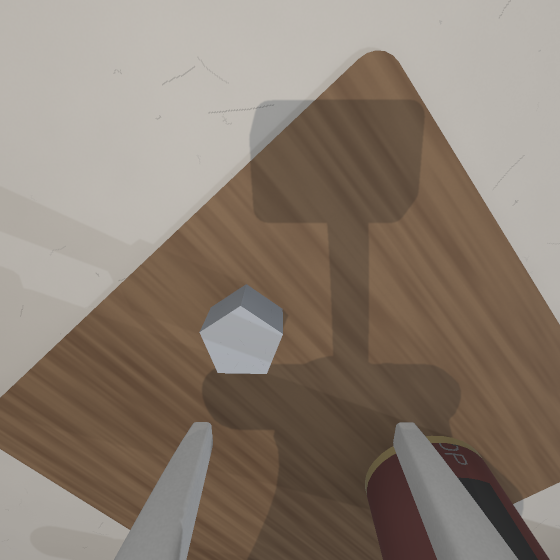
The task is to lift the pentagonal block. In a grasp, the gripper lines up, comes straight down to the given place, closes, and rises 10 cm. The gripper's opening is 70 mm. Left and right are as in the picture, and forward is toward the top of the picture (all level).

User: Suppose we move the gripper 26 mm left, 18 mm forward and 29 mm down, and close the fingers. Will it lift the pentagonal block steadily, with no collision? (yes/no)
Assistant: yes
